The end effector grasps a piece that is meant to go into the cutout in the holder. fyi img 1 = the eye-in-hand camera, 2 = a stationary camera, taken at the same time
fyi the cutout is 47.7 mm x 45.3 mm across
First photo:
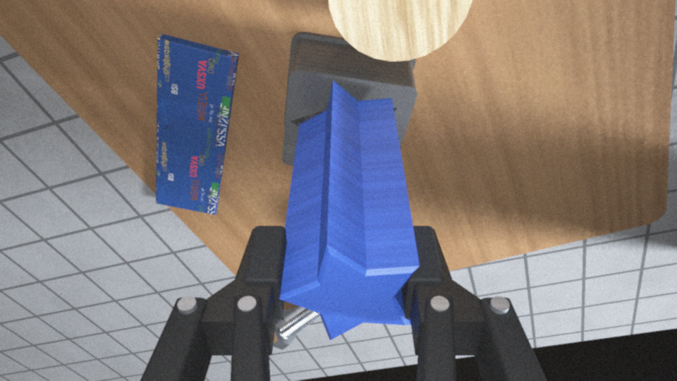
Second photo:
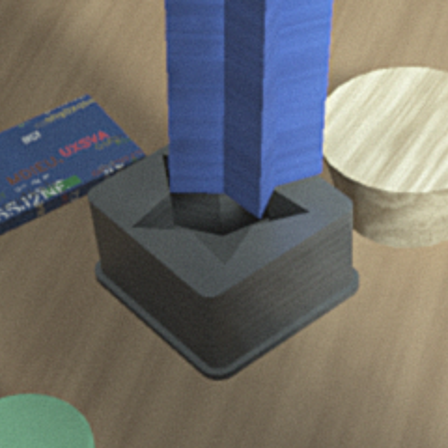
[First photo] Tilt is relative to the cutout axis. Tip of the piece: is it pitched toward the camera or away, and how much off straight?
Away, 5°
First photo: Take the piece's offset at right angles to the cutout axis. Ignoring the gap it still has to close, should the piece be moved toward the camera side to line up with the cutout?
No
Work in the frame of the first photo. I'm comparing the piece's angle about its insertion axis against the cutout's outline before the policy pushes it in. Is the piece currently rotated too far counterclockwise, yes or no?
Yes.
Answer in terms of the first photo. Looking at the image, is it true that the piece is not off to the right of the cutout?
No
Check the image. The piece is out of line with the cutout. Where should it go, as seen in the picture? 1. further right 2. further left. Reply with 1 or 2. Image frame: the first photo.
2
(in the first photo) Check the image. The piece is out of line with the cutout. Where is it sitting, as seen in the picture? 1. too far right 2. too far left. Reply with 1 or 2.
1
